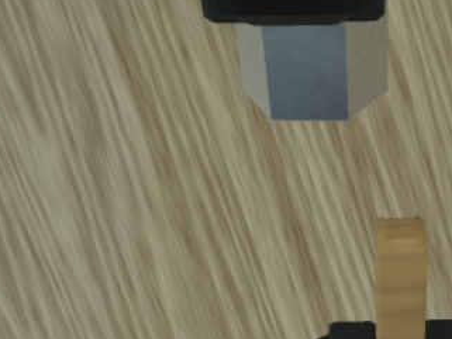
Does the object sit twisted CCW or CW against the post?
It sits twisted 4° CW.
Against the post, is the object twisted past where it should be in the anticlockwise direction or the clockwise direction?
clockwise
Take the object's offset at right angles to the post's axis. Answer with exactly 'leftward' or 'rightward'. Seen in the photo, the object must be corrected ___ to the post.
rightward
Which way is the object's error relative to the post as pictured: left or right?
Left
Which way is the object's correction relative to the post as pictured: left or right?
Right
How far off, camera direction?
3 mm too far from the camera.
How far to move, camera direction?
3 mm toward the camera.
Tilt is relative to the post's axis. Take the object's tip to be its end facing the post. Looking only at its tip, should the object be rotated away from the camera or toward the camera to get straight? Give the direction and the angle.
Away from the camera, 3°
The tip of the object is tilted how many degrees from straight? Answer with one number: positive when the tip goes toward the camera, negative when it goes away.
+3°
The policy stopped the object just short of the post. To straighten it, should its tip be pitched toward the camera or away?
Its tip should be pitched away from the camera.
